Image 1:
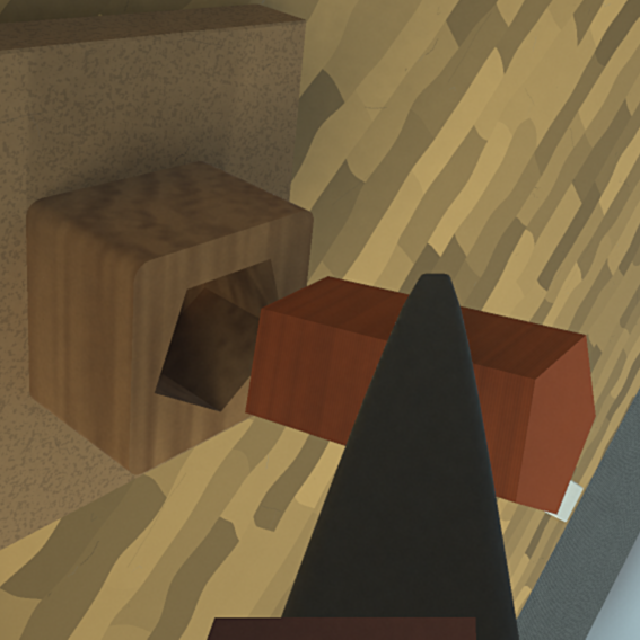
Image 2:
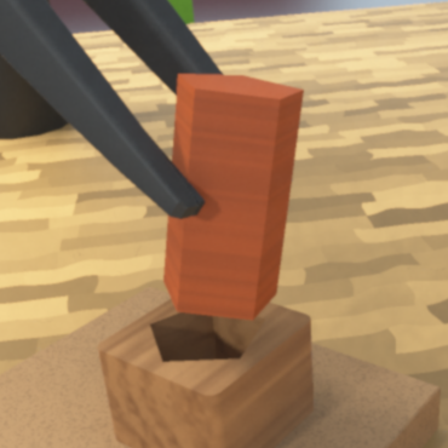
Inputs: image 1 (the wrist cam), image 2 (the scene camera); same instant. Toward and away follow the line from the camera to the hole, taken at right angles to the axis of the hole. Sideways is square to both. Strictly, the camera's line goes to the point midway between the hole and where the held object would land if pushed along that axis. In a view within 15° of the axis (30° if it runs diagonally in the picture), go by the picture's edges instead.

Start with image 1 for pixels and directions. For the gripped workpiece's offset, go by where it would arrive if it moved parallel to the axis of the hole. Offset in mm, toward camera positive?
-4.7 mm

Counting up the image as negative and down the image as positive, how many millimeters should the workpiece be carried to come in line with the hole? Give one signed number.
+4.1 mm

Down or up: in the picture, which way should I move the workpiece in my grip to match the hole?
down

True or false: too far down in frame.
False

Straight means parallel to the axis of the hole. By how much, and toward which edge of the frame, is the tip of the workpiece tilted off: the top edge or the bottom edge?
11° toward the bottom edge

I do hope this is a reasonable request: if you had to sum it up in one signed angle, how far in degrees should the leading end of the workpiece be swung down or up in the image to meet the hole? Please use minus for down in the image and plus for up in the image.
+11°
